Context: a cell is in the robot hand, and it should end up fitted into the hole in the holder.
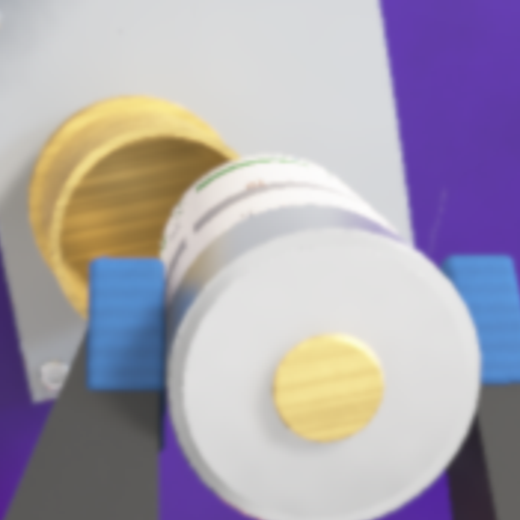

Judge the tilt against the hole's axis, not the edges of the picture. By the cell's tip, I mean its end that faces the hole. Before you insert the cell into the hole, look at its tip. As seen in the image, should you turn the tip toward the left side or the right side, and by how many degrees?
The left side, 8 degrees
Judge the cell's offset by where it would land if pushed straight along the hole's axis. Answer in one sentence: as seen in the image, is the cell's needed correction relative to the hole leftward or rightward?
Its needed correction is leftward.
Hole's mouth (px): (163, 238)
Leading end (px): (267, 262)
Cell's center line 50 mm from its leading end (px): (312, 356)
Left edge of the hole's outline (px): (59, 241)
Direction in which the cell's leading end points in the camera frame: [0.00, -0.14, 0.99]
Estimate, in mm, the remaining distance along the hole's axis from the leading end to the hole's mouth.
Can't tell exactly from nearly end-on: about 6 to 27 mm. A look from the side would settle it.
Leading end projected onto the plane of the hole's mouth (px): (238, 236)
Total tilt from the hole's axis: 8 deg
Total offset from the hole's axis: 12.9 mm
